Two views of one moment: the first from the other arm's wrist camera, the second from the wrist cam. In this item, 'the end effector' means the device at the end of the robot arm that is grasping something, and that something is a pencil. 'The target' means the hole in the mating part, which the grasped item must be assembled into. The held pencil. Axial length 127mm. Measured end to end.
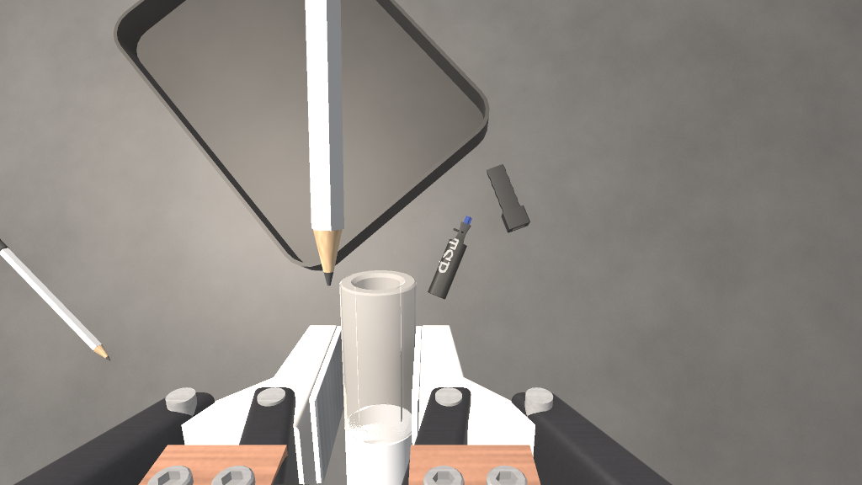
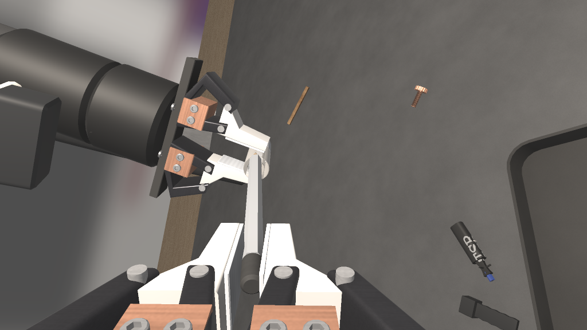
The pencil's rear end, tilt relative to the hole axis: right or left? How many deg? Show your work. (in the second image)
Leading end at (255, 153)
50 mm back along its center line: (254, 183)
If it were straight, that would be at (248, 181)
The difference has a component of 6.2 px right
At about 2.0 px/mm, that's 6.2 / 2.0 = 3.1 mm
Its rear end leans asin(3.1 / 50) = 4° that way, so its leading end points left
So: Right, 4°
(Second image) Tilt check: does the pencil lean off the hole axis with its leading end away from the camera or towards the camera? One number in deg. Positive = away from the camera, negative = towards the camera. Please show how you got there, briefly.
If it were straight, the pencil would be seen about 17° from end-on
It's seen about 18° from end-on
Its rear end leans 18 - 17 = 1° away from the camera, so its leading end points towards the camera
So: -1
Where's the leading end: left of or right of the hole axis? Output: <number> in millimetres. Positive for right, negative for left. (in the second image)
-2.6
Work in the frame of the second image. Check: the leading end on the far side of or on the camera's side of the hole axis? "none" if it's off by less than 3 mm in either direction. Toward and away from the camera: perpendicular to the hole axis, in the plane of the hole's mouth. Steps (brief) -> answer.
The second image: leading end at (255, 153), hole at (256, 168)
The first image: leading end at (328, 285), hole at (378, 281)
Let g be the gap along the axis, d the offset away from the second image's camera, and s the offset to the right in the second image
s ≈ -2.6 mm
In the second image it looks -9.8 mm out along the axis: 0.33 g + 0.94 d + 0.02 s = -9.8
In the first image it looks -0.7 mm out along the axis: 0.95 g + 0.31 s = -0.7
Solving: g = 0.1 mm, d = -10.4 mm
So: Camera's side
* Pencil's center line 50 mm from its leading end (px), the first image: (323, 35)
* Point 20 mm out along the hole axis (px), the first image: (376, 190)
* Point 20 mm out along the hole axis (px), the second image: (254, 179)
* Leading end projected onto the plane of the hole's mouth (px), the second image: (255, 153)
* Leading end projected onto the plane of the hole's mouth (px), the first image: (329, 286)
